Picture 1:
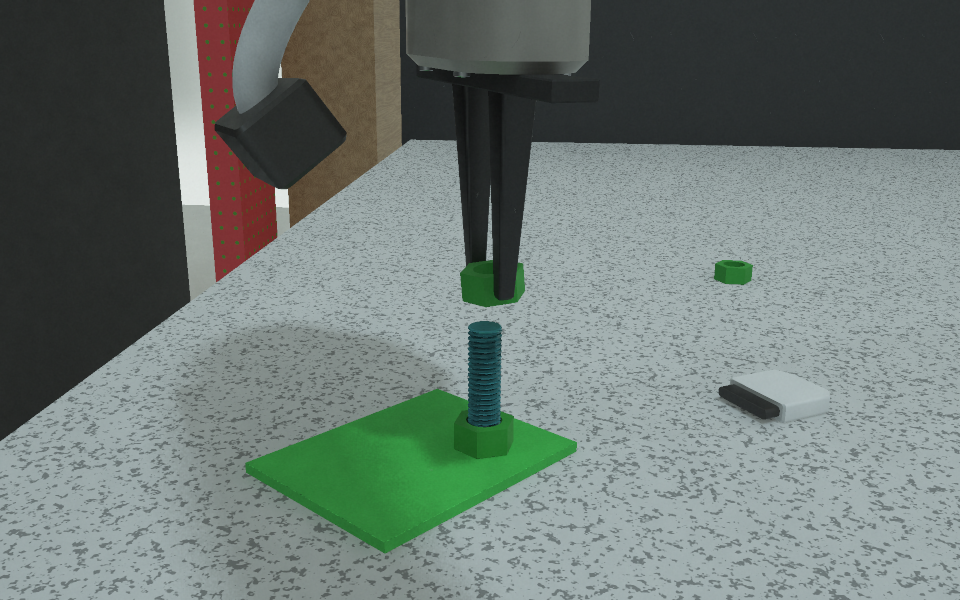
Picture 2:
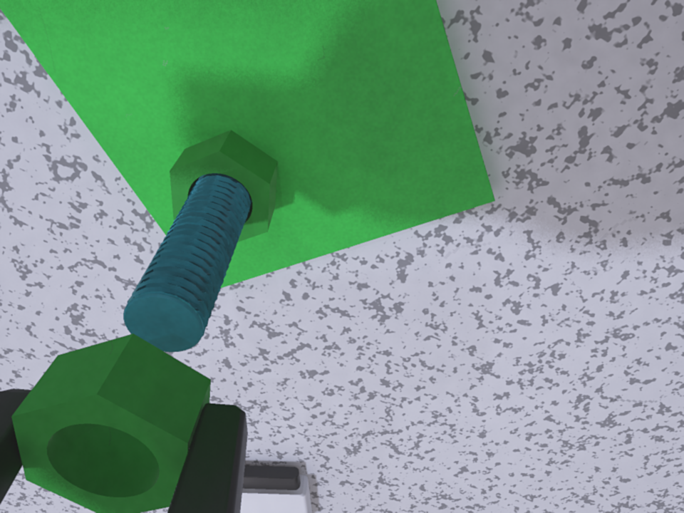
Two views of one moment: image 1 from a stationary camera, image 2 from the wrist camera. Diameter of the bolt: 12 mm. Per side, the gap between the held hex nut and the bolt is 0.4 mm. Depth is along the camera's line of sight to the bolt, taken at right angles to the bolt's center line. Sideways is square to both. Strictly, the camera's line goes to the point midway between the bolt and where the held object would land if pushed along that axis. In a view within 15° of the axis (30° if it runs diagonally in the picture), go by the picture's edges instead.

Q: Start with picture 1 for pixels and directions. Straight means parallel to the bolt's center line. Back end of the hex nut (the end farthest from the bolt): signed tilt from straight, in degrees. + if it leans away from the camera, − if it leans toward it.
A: -2°

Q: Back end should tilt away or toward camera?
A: away

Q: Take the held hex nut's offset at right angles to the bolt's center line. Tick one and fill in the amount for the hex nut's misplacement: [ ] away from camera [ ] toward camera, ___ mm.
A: Away from camera, 1 mm

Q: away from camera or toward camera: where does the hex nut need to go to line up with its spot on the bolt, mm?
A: toward camera, 1 mm

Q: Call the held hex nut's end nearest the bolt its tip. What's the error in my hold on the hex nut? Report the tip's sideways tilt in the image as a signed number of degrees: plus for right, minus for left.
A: 5°

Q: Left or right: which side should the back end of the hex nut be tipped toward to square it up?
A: Right

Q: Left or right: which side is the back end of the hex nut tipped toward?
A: Left

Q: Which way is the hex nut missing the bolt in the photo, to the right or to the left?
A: It's missing it to the right.

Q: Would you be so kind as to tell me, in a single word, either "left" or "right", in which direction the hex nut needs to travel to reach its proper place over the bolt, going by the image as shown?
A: left
